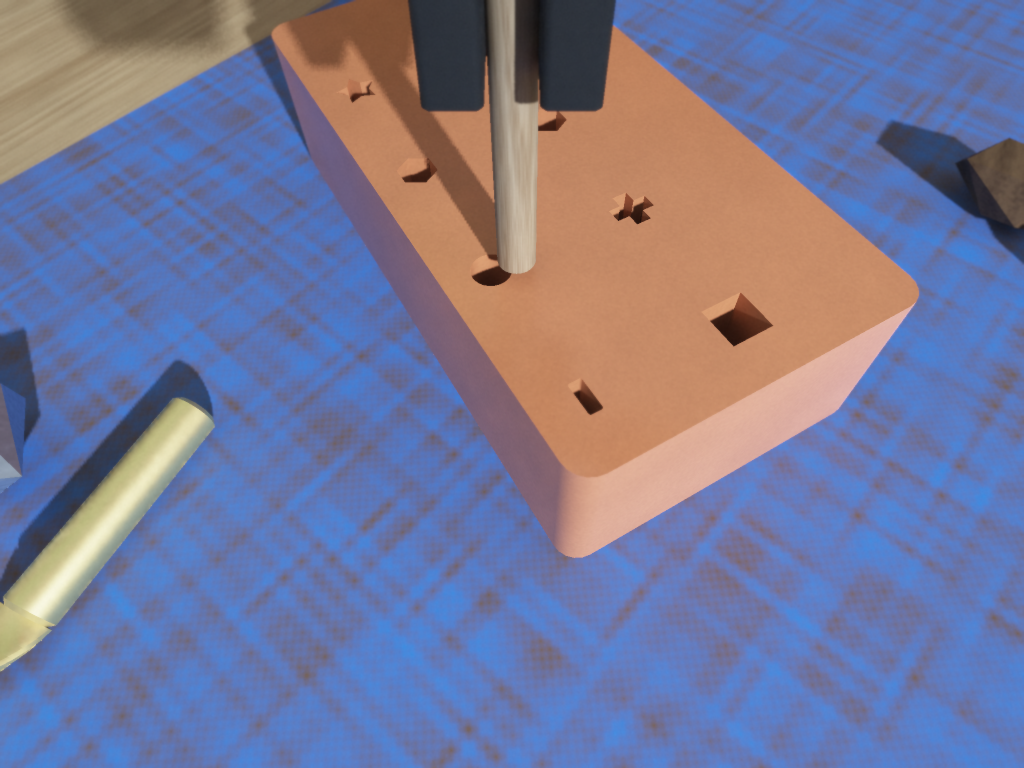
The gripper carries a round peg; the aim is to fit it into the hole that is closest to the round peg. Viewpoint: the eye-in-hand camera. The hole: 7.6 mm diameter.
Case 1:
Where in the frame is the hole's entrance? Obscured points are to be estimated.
(491, 269)
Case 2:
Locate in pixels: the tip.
(516, 259)
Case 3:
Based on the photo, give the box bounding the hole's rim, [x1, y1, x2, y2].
[470, 254, 512, 285]
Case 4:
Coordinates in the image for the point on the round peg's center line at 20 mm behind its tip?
(515, 169)
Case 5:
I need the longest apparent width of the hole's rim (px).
42
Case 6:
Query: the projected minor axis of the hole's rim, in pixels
31
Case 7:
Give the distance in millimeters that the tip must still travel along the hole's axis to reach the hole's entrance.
2.1 mm
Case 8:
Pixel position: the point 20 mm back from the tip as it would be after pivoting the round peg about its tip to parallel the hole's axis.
(514, 169)
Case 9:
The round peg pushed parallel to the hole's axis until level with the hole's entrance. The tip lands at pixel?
(516, 267)
